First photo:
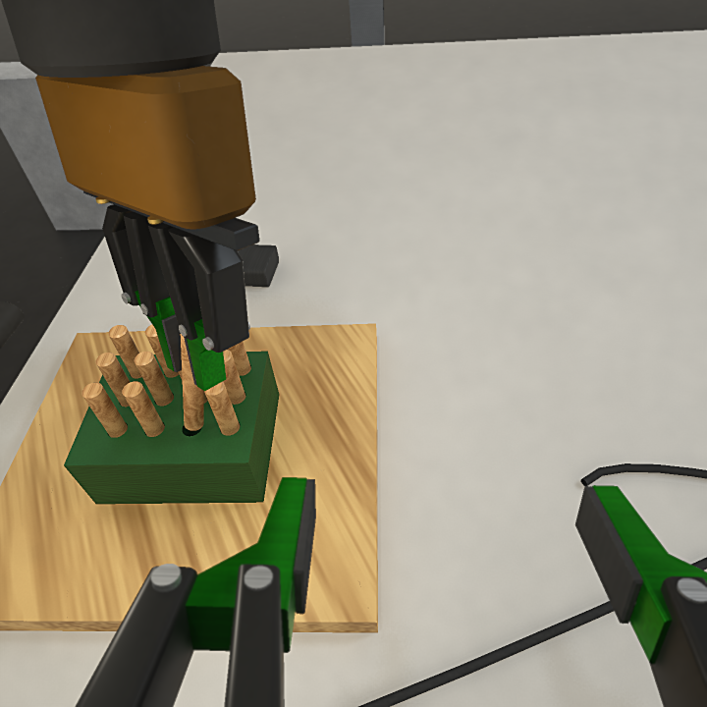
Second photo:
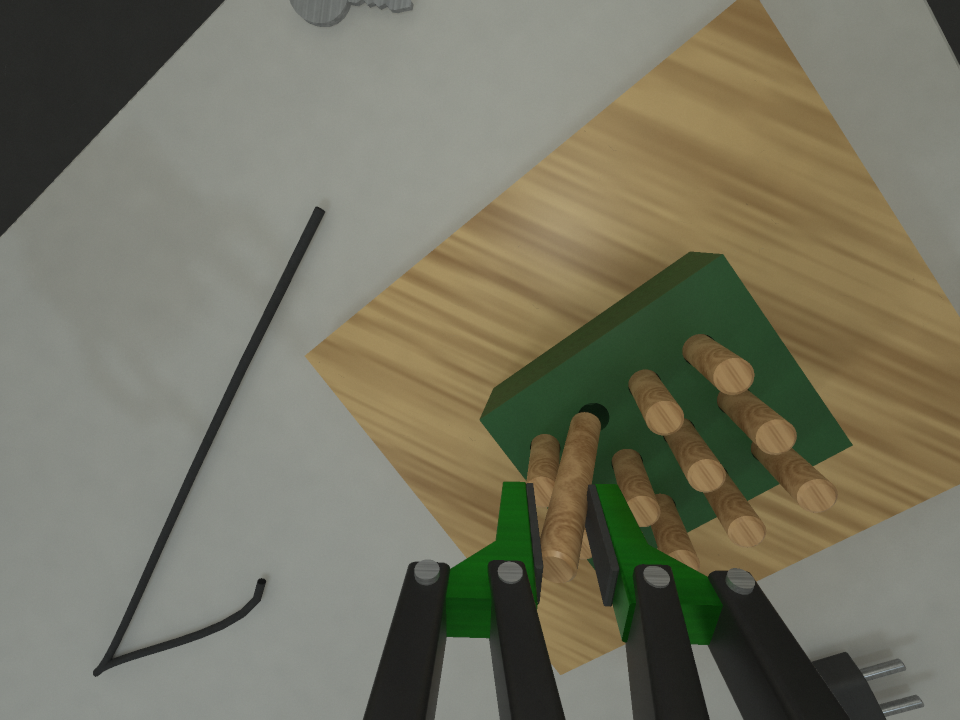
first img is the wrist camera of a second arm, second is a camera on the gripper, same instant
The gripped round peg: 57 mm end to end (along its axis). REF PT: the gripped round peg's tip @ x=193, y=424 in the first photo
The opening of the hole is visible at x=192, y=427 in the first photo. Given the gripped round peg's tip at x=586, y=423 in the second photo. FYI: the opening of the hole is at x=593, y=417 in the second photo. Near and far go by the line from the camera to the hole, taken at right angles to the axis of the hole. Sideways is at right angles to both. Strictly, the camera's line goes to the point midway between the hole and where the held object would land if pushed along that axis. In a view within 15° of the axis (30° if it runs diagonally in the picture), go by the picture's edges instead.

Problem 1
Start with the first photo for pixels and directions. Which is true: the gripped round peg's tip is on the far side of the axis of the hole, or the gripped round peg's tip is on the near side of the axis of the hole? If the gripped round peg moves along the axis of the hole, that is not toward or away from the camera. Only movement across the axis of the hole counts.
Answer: near side

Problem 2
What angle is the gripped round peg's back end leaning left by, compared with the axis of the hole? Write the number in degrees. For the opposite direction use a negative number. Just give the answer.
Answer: -14

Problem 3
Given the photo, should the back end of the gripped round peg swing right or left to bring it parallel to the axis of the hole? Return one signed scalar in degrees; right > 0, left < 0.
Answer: -14

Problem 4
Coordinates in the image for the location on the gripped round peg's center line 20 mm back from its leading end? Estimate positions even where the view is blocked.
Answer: x=193, y=395

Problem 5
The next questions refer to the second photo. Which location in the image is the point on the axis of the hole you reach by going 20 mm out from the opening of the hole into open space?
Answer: x=598, y=442

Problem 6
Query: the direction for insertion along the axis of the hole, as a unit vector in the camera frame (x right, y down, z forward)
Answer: [0.16, -0.24, 0.96]

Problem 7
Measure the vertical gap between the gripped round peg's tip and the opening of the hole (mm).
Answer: 4 mm

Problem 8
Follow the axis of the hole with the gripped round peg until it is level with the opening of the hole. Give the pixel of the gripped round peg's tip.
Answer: x=585, y=419

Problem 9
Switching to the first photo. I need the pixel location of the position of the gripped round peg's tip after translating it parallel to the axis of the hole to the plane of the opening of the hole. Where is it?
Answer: x=196, y=429

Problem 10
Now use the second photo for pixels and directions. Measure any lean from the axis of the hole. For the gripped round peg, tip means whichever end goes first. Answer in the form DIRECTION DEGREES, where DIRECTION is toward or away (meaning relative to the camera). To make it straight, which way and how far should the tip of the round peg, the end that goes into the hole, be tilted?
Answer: away 10

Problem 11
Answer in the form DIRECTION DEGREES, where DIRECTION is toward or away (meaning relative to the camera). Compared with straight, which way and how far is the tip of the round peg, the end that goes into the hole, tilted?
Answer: toward 10
